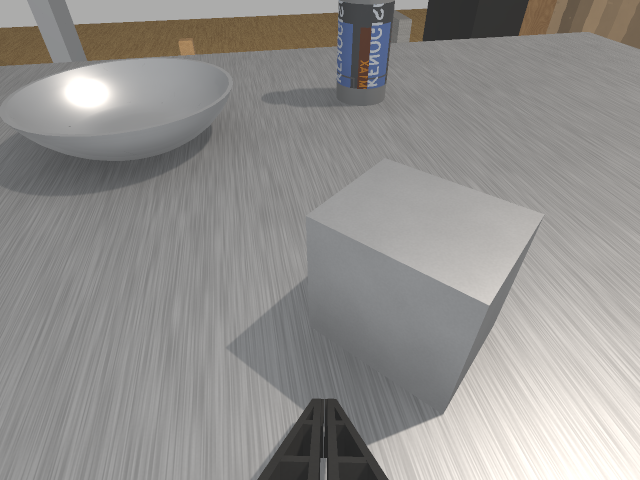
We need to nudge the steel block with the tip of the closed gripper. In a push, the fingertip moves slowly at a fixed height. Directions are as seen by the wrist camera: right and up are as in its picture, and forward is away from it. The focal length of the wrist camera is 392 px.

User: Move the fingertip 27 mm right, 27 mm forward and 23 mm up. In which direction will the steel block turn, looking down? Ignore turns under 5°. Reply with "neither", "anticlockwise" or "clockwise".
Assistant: neither
